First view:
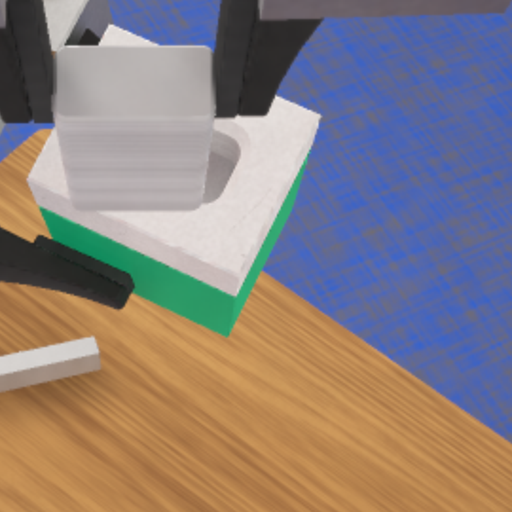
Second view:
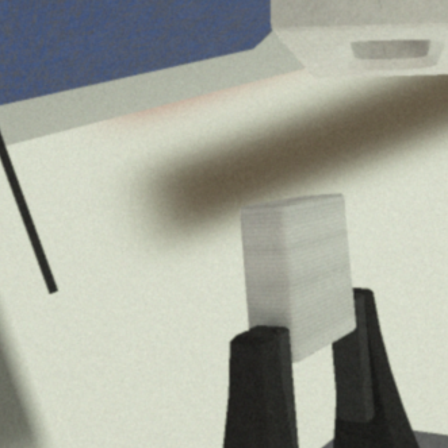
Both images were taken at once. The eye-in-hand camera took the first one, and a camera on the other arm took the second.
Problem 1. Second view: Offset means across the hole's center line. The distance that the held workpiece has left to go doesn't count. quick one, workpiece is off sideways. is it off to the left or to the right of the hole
to the left

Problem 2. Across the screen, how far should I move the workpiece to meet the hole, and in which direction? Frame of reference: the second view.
14.5 mm to the right

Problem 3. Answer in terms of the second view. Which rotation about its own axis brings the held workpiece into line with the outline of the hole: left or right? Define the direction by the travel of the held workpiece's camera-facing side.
Right

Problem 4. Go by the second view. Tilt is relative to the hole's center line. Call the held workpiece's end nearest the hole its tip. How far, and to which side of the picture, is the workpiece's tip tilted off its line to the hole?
4° to the left

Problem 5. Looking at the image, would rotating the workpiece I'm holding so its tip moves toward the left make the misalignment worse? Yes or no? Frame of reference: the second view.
Yes

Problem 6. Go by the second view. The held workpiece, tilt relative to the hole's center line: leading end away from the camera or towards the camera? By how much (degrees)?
Towards, 1 deg

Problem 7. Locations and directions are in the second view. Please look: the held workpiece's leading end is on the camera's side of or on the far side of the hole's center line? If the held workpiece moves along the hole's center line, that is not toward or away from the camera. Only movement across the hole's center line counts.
Far side
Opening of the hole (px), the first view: [172, 146]
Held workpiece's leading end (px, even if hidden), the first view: [136, 180]
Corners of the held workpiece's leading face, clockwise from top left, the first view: [74, 152], [198, 152], [198, 209], [73, 209]
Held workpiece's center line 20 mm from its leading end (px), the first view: [134, 86]
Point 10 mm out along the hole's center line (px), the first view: [171, 112]
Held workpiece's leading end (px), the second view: [294, 199]
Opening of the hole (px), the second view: [391, 56]
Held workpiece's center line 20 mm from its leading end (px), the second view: [306, 337]
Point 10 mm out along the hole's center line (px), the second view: [393, 125]
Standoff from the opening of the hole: 20.3 mm
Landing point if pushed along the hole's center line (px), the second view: [292, 63]
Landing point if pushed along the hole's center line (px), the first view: [144, 239]

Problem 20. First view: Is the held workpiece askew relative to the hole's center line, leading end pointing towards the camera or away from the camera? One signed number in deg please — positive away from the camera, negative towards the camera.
-3

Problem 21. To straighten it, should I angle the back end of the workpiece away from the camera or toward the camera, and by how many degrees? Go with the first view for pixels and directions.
Toward the camera, 3 degrees

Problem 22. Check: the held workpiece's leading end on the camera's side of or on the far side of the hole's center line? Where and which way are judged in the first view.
Camera's side

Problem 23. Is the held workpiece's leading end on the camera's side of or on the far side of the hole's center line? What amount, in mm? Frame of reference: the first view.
Camera's side, 14.1 mm
